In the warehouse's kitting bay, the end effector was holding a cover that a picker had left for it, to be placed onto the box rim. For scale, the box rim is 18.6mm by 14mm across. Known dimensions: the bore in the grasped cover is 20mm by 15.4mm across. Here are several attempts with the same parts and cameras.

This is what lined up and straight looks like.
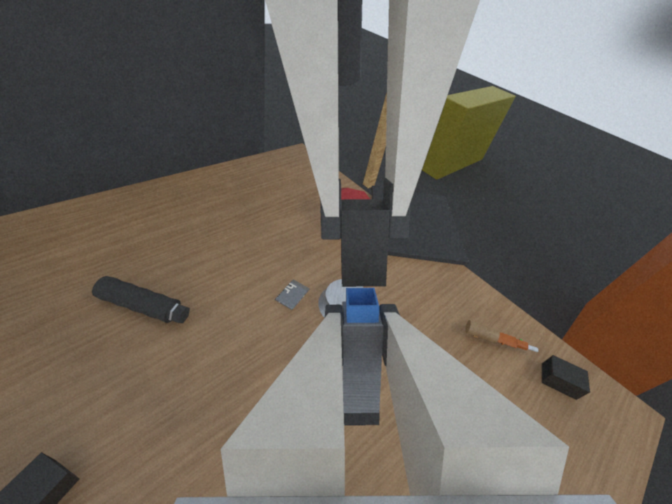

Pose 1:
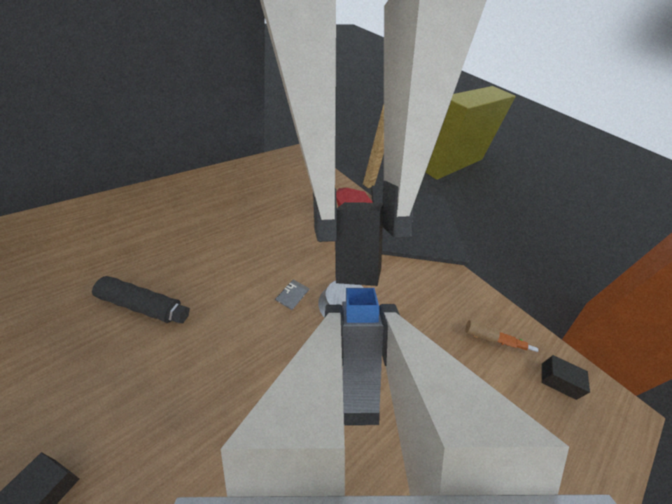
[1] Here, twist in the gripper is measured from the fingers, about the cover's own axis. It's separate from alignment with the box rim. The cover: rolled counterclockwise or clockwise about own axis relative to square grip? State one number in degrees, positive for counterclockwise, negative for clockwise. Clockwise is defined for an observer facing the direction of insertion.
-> -19.1
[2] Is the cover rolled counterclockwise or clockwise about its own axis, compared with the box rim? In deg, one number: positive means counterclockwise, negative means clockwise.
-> -11.4
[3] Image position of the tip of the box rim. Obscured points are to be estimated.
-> [361, 296]
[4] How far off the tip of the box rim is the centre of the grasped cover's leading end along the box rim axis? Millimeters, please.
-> 8 mm

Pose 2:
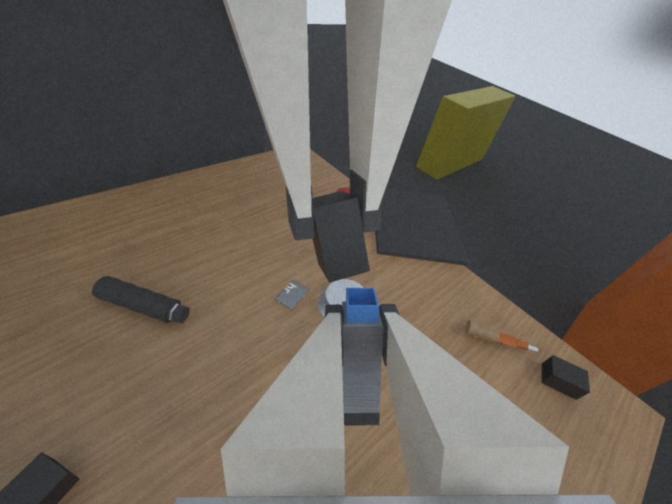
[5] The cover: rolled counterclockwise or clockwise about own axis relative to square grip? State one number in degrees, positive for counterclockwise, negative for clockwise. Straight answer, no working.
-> 0.0
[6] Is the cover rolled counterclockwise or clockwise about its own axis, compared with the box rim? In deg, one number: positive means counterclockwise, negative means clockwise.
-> 14.6
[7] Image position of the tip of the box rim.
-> [361, 296]
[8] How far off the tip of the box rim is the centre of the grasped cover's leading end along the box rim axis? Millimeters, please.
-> 13 mm

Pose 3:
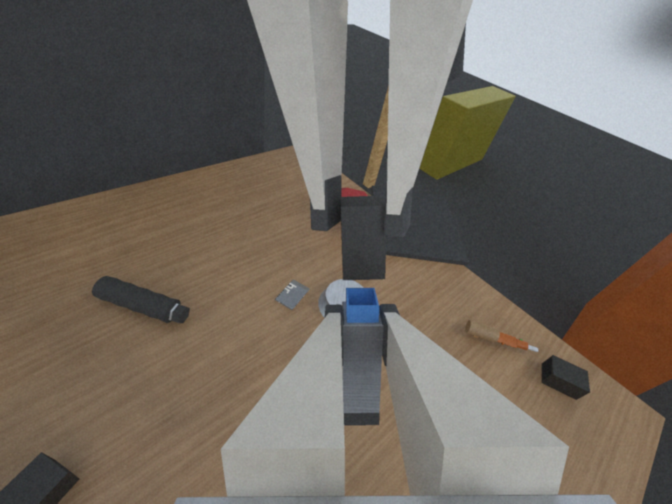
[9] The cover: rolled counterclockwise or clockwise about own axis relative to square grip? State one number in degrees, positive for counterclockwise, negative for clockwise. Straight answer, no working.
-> 19.5
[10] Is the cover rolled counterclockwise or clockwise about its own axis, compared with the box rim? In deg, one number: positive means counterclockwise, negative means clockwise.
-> 0.0
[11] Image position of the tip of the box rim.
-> [361, 296]
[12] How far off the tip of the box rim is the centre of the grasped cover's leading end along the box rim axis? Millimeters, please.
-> 11 mm

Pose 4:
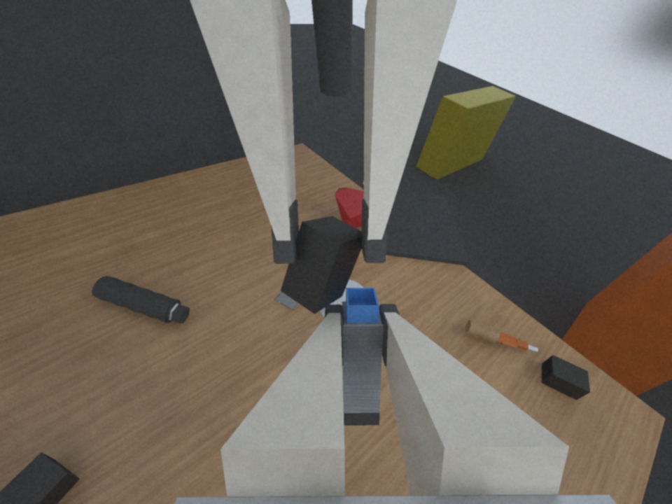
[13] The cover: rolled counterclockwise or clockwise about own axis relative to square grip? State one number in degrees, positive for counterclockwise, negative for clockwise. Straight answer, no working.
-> -31.5
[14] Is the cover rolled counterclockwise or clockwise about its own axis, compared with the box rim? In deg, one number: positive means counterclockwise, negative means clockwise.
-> -30.8
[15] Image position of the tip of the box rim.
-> [361, 296]
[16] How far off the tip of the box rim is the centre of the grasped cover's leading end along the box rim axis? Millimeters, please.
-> 4 mm

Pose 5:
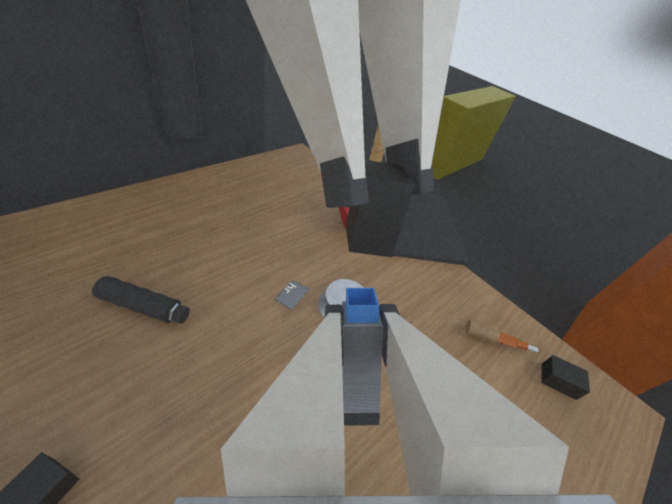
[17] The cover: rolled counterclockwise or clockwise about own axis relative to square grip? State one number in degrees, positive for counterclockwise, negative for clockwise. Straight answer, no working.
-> -29.6
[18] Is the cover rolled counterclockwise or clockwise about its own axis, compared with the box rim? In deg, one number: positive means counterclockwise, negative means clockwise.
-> 3.1
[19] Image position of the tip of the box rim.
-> [361, 296]
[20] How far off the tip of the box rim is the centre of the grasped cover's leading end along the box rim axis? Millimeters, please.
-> 26 mm

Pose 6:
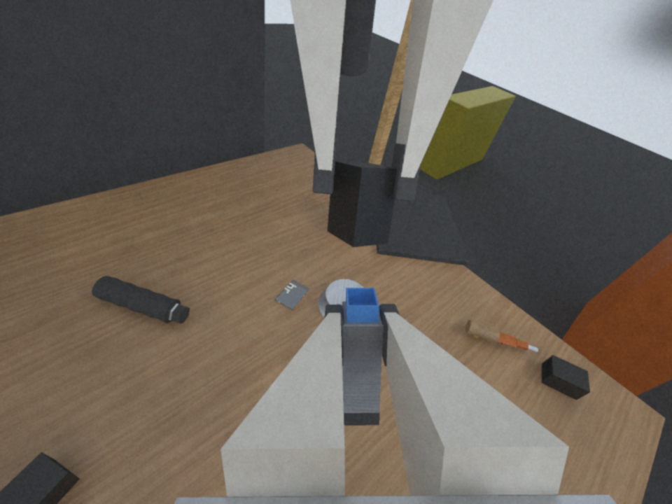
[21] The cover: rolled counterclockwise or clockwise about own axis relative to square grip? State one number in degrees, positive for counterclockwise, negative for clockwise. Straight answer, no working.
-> 29.6
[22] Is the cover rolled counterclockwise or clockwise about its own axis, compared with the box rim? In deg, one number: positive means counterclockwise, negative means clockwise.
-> 29.6
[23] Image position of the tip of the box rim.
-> [361, 296]
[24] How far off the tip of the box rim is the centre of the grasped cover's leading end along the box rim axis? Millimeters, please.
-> 26 mm

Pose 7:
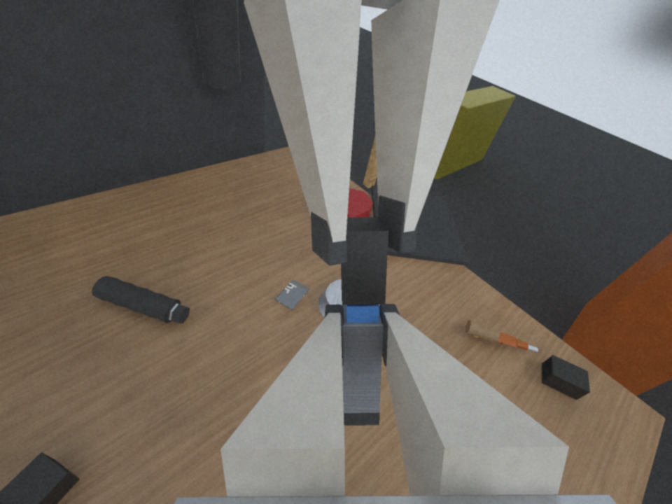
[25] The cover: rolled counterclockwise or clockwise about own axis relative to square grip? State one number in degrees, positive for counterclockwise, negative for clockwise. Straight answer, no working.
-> -23.5
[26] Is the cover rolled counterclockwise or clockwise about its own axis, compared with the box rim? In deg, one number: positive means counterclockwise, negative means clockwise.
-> 0.0
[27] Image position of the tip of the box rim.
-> [361, 296]
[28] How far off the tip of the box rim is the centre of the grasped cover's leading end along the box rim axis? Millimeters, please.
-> 2 mm
